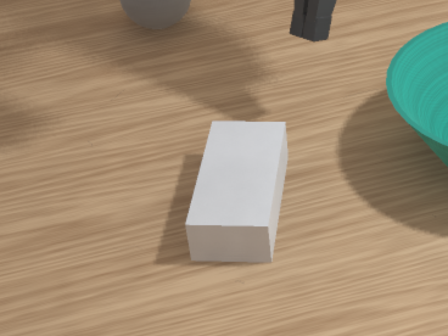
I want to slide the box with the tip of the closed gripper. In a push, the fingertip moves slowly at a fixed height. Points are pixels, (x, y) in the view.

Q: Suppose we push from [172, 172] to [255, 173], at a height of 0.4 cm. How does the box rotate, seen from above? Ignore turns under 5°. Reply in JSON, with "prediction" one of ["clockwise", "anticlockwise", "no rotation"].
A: {"prediction": "clockwise"}
